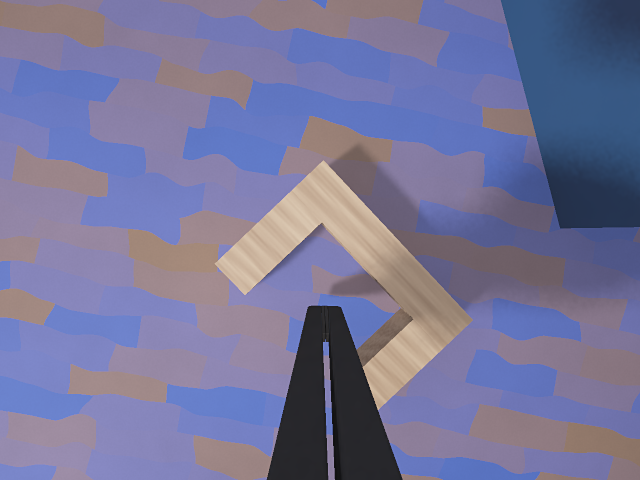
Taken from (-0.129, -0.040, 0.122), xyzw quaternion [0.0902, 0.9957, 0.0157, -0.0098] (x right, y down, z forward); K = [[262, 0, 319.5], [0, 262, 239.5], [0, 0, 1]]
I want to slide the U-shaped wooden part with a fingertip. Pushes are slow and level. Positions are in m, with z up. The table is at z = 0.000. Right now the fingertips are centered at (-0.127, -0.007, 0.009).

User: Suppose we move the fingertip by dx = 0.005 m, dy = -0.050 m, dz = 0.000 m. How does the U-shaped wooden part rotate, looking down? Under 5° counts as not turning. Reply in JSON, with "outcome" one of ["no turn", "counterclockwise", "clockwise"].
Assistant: {"outcome": "clockwise"}

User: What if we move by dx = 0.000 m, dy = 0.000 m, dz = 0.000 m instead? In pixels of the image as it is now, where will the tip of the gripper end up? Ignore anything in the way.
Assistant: (324, 309)

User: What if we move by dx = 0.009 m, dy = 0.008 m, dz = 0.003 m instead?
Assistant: (306, 333)
